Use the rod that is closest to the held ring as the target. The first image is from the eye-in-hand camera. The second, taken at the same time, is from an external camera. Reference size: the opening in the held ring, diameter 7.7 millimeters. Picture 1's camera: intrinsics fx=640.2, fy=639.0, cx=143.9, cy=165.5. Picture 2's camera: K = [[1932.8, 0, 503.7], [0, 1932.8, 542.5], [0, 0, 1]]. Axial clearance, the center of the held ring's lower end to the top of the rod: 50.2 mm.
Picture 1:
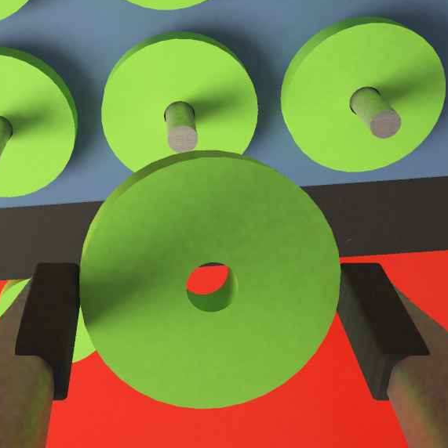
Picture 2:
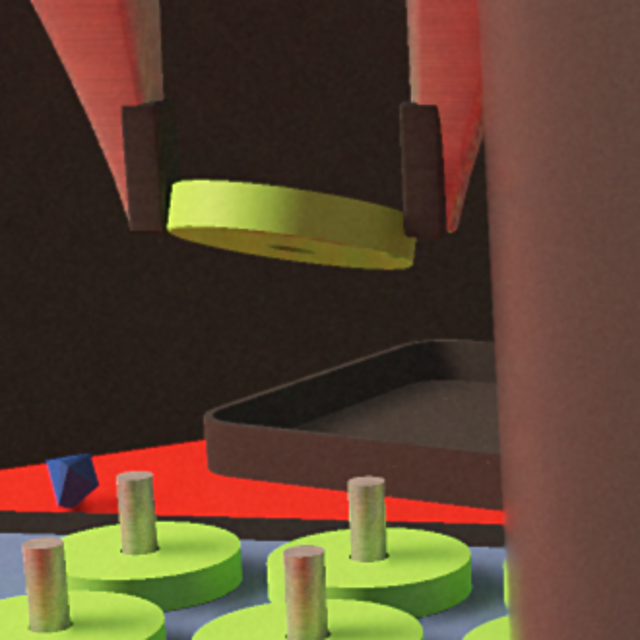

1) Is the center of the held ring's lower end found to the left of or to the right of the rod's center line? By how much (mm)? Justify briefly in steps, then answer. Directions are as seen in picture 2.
Leading end at (290, 249), rod at (303, 551)
Gap along the axis ≈ 50.2 mm
Pushed straight on, it lands at (305, 552)
Its miss has a component of 2.2 px to the right
Scale that way ≈ 6.05 px/mm
Offset = 2.2 / 6.05 = 0.4 mm
=> Right, 0.4 mm
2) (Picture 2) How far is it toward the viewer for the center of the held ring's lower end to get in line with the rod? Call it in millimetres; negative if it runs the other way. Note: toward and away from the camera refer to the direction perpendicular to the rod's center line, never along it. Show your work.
Picture 2: leading end at (290, 249), rod at (303, 551)
Picture 1: leading end at (203, 271), rod at (182, 139)
Let g be the gap along the axis, d the offset away from picture 2's camera, and s the offset to the right in picture 2
s ≈ 0.4 mm
In picture 2 it looks 47.9 mm out along the axis: 0.96 g + 0.29 d = 47.9
In picture 1 it looks 21.0 mm out along the axis: 0.4 g - 0.89 d - 0.19 s = 21.0
Solving: g = 50.2 mm, d = -1.1 mm
=> -1.1
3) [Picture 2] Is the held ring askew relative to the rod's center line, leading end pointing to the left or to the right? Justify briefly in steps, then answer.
Leading end at (290, 249)
10 mm back along its center line: (298, 186)
If it were straight, that would be at (287, 185)
The difference has a component of 11.1 px to the right
At about 6.38 px/mm, that's 11.1 / 6.38 = 1.7 mm
Its back end leans asin(1.7 / 10) = 10° that way, so its leading end points to the left
=> Left
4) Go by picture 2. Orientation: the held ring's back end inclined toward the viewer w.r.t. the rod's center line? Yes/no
No
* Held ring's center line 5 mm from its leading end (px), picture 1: (209, 282)
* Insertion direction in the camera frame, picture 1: [0.00, -0.44, 0.90]
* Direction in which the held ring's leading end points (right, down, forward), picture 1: [-0.08, -0.18, 0.98]
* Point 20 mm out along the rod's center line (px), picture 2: (297, 433)
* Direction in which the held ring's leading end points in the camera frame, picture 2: [-0.13, 0.99, 0.04]
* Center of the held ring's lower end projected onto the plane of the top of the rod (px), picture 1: (185, 142)
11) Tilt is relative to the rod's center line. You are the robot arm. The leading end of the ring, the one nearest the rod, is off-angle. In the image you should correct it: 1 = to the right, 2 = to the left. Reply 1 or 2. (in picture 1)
1
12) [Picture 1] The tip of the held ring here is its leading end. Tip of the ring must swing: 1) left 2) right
2
